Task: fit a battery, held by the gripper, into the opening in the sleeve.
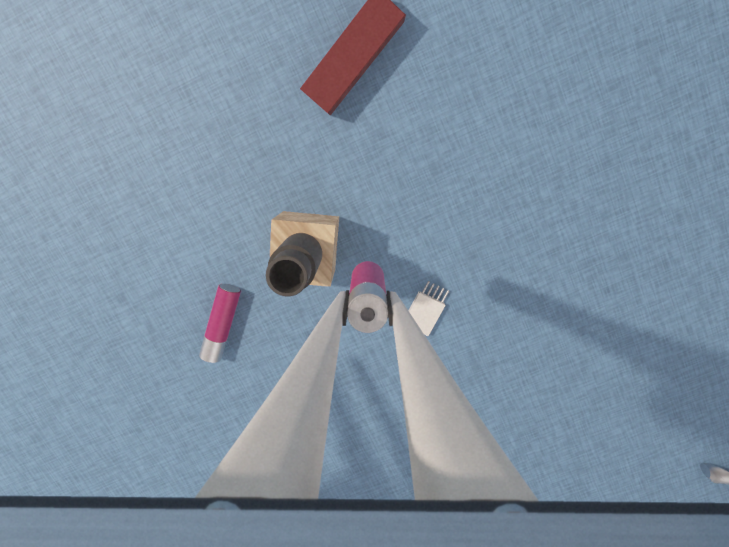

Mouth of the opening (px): [286, 276]
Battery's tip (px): [367, 276]
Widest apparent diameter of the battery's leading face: 32 px
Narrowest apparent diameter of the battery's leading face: 31 px
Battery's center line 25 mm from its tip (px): [367, 293]
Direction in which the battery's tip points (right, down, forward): [0.01, -0.25, 0.97]
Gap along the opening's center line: 4 mm
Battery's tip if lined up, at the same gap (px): [285, 278]
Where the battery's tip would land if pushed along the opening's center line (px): [367, 274]
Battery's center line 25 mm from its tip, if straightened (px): [367, 293]
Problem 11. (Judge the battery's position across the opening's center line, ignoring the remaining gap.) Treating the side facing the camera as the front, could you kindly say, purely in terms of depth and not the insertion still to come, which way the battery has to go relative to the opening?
Toward the back
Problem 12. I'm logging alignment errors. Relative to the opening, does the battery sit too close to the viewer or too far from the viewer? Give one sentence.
It sits too close to the viewer.
